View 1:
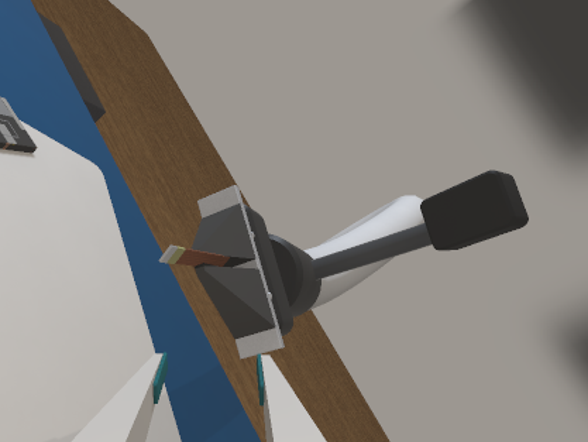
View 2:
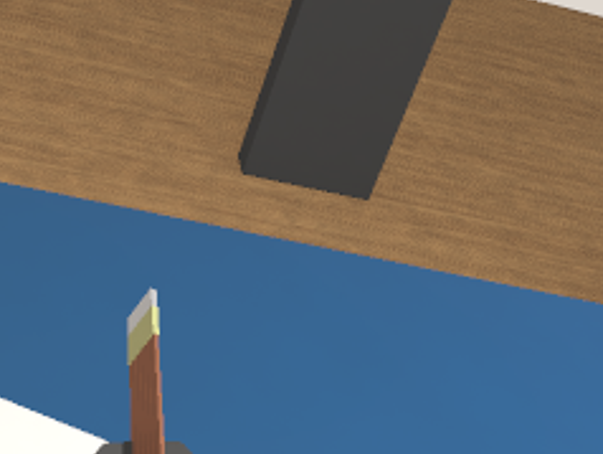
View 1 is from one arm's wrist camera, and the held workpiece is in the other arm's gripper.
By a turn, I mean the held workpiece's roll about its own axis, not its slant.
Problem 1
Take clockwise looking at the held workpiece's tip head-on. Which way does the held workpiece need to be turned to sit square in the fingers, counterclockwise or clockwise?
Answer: clockwise
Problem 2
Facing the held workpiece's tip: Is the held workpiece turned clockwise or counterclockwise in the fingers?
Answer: counterclockwise
